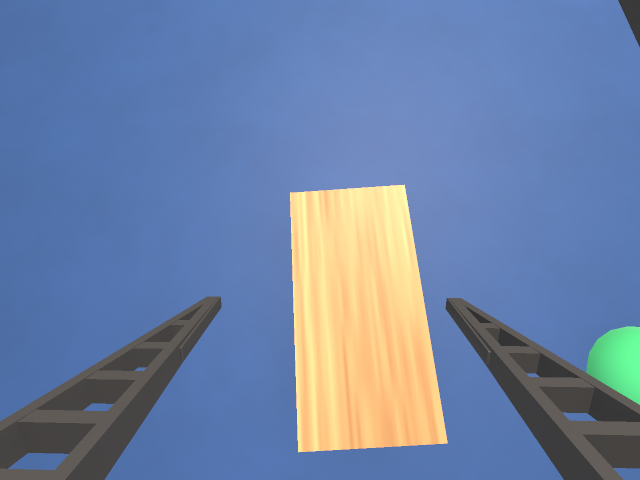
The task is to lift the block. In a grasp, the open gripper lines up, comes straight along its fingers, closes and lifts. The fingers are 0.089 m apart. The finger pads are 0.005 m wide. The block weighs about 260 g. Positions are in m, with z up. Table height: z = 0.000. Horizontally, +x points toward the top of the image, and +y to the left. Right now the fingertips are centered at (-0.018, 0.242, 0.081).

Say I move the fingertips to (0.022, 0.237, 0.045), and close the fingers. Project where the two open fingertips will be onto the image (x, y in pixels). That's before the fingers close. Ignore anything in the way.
(258, 238) and (423, 238)

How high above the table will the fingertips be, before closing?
0.045 m

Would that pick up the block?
Yes
